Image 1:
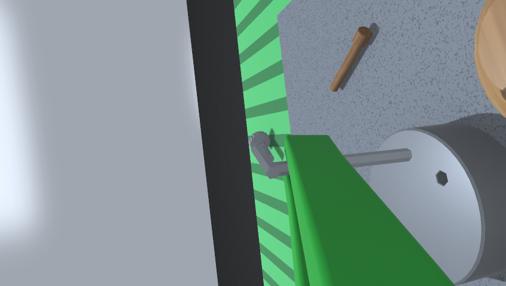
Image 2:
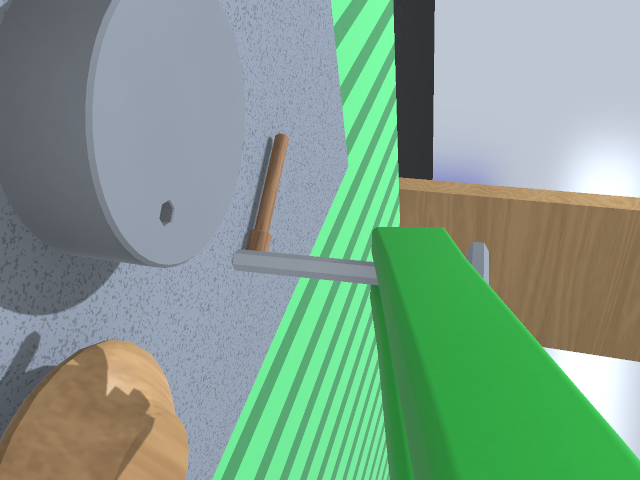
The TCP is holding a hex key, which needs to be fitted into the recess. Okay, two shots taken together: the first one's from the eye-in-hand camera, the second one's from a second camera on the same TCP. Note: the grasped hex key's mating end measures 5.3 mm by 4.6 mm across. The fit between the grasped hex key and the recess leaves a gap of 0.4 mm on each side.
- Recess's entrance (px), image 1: [441, 178]
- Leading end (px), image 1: [408, 154]
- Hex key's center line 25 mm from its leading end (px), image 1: [351, 160]
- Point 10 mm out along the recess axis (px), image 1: [421, 181]
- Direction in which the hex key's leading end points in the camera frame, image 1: [0.97, -0.09, 0.23]
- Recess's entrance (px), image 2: [167, 213]
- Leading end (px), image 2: [235, 259]
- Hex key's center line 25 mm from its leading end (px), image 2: [335, 269]
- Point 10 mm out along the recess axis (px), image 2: [204, 217]
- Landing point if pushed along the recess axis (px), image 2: [178, 252]
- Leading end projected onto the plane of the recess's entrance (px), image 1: [440, 150]
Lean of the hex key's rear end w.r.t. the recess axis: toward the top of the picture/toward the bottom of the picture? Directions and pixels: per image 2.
Up
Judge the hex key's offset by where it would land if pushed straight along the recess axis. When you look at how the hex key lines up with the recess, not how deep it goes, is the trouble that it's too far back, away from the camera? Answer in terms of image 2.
Yes
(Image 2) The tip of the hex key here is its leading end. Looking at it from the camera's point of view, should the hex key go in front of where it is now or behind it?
front
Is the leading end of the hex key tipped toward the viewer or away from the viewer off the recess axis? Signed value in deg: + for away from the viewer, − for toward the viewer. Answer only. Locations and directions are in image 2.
-4
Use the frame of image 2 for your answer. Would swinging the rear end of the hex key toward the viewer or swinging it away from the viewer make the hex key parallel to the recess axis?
Toward
